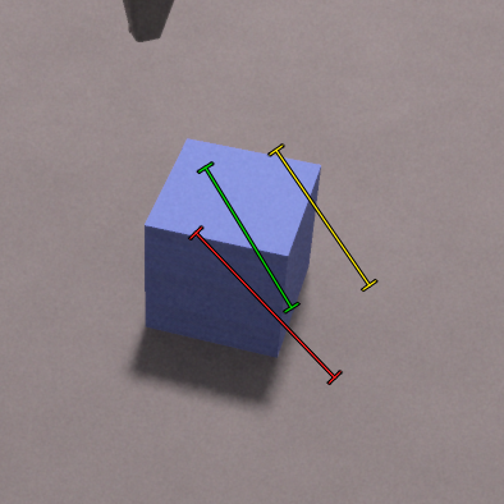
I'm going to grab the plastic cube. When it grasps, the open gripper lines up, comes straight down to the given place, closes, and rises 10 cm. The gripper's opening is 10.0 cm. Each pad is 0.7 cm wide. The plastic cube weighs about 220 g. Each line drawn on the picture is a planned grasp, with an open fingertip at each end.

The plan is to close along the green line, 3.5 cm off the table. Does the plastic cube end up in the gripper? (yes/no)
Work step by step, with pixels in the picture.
Open fingertips: [205, 167] and [291, 307]
Way in: clear.
The fingers overlap it by 2.7 cm from their tips.
Width at the pads: 8.0 cm
Once gripped, the pads press on it about 15° from head-on.
Weight: about 220 g
Center of mass: [231, 247], 0.9 cm horizontally from the middle of where it's gripped
The pads can hold that.
Answer: yes
